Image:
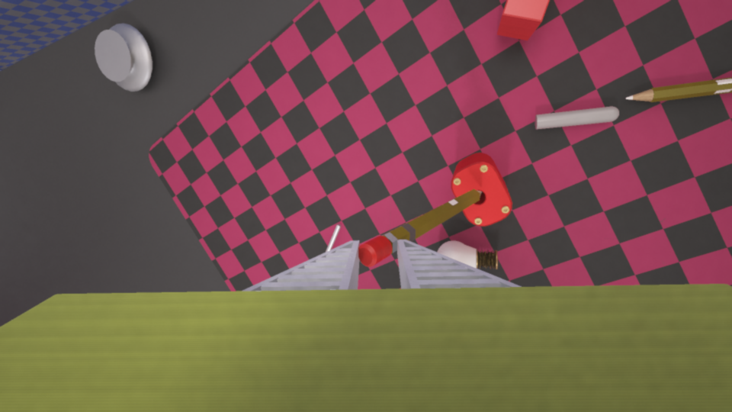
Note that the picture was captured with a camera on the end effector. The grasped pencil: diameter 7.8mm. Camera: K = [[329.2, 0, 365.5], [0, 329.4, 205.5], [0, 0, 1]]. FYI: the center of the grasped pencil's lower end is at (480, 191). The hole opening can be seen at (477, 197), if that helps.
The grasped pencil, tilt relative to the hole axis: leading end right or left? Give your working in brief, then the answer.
Leading end at (480, 191)
50 mm back along its center line: (444, 212)
If it were straight, that would be at (482, 218)
The difference has a component of 38.6 px left
At about 2.33 px/mm, that's 38.6 / 2.33 = 16.6 mm
Its back end leans asin(16.6 / 50) = 19° that way, so its leading end points right
Final answer: right
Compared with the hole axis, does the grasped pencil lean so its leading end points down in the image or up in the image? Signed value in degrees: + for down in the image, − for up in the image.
0
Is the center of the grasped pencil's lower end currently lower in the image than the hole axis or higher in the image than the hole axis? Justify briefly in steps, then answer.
Leading end at (480, 191), hole at (477, 197)
Gap along the axis ≈ 2.7 mm
Pushed straight in, it lands at (480, 190)
Its miss has a component of 7.2 px up in the image
Scale that way ≈ 1.67 px/mm
Offset = 7.2 / 1.67 = 4.3 mm
Final answer: higher
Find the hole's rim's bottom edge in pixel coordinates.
(477, 204)
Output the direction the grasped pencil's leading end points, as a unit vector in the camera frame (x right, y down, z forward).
[0.60, -0.22, 0.76]
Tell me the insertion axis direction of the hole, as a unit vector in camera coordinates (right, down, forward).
[0.31, -0.27, 0.91]
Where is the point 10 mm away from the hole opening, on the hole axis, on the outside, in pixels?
(477, 202)
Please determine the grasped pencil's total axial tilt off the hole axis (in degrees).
19 deg
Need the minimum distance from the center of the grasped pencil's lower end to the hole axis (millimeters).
4.5 mm
